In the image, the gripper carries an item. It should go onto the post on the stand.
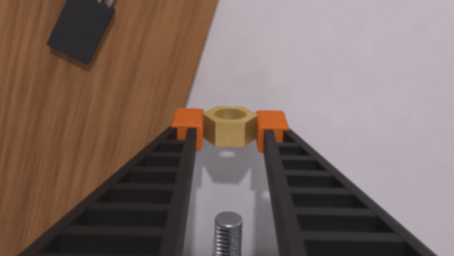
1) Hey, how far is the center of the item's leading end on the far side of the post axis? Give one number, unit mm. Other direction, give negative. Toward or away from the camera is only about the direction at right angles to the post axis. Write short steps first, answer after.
Leading end at (229, 138), post at (228, 218)
Gap along the axis ≈ 28.8 mm
Pushed straight on, it lands at (227, 215)
Its miss has a component of 2.9 px away from the camera
Scale that way ≈ 1.52 px/mm
Offset = 2.9 / 1.52 = 1.9 mm
Final answer: 1.9
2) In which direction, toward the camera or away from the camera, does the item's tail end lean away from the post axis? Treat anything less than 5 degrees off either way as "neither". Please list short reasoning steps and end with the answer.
Leading end at (229, 138)
10 mm back along its center line: (230, 109)
If it were straight, that would be at (230, 109)
The difference has a component of 0.0 px away from the camera
At about 0.99 px/mm, that's 0.0 / 0.99 = 0.0 mm
Its tail end leans asin(0.0 / 10) = 0° that way
Final answer: neither
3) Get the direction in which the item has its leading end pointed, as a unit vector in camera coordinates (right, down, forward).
[-0.03, 0.96, 0.27]
